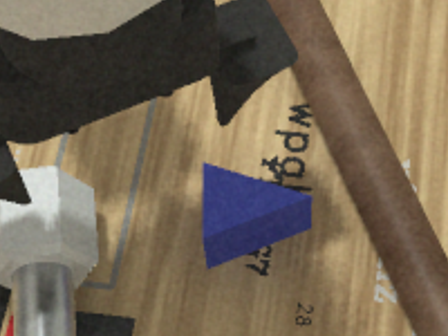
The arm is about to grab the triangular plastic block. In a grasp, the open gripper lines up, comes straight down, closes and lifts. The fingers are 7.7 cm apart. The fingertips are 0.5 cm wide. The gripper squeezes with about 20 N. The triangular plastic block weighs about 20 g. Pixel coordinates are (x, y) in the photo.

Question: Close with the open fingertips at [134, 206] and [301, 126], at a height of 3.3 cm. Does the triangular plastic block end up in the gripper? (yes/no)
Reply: no
